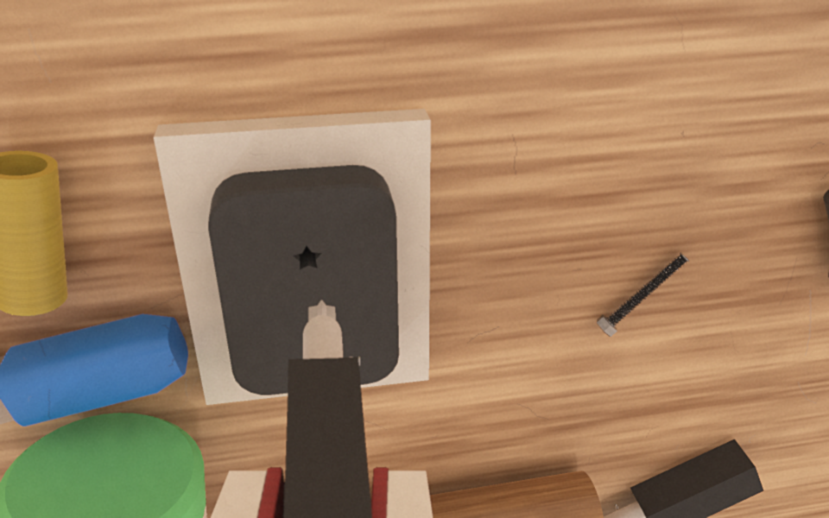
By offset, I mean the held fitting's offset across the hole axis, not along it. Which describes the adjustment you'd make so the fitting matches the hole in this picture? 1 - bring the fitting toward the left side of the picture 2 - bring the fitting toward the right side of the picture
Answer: 1

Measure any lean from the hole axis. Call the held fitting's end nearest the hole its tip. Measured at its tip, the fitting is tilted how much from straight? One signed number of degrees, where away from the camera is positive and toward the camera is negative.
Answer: -2°

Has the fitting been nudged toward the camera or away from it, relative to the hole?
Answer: Away from it

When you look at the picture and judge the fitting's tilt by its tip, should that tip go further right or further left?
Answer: The tip should go further left.

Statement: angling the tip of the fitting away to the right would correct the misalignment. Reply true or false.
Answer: false

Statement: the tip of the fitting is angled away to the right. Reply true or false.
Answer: true
